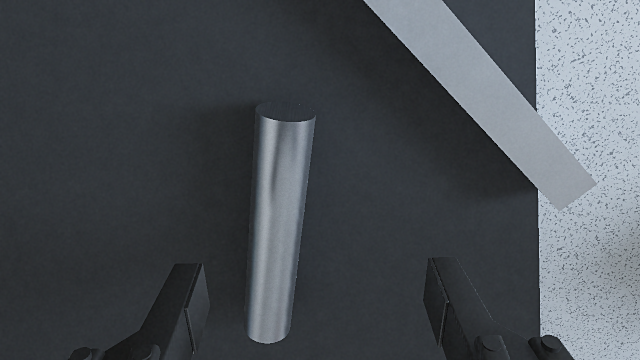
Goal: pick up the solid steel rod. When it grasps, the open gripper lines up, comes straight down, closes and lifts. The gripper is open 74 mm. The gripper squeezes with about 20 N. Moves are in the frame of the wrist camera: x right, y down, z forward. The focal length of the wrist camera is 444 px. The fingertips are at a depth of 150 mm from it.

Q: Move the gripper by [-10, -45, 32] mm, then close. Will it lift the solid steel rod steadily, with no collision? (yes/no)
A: yes

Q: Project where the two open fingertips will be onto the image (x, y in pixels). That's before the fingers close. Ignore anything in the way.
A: [203, 156] and [383, 152]
